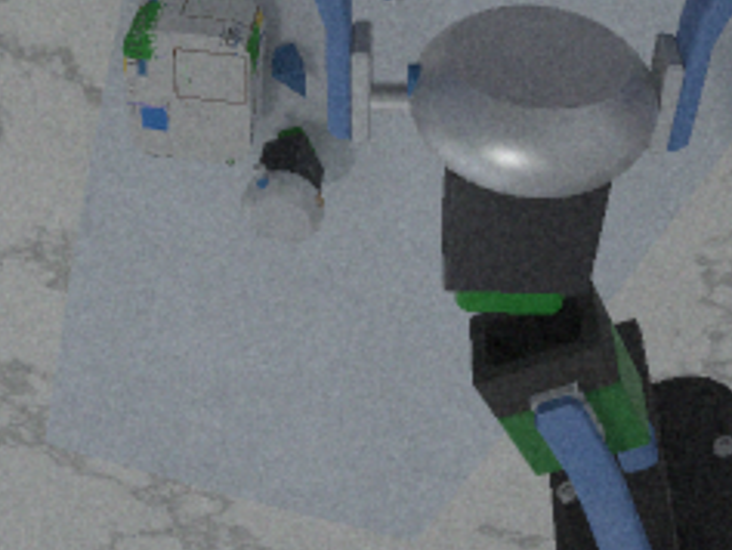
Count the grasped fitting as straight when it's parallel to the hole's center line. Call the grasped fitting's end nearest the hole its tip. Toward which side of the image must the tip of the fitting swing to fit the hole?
Right

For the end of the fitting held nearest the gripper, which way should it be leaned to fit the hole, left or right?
left

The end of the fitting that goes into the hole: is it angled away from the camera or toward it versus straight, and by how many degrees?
Away from the camera, 11.7°
